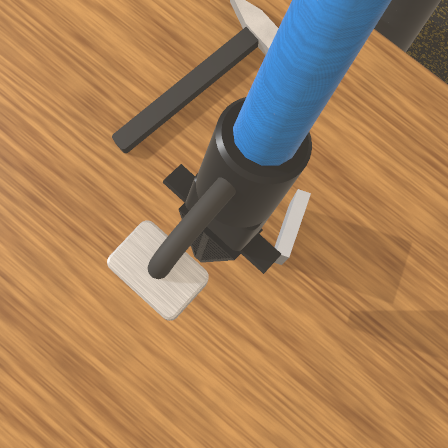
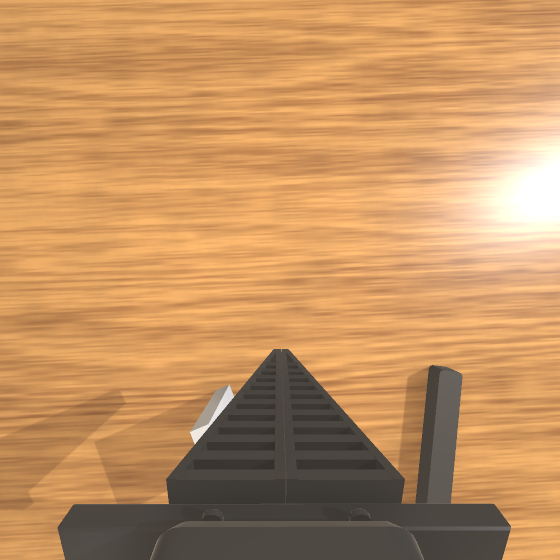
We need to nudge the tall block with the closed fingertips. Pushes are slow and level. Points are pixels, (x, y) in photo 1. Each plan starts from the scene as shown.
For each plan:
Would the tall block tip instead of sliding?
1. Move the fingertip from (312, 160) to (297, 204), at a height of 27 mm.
No
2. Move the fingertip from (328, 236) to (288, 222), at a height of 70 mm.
Yes
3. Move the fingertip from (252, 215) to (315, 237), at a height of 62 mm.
Yes
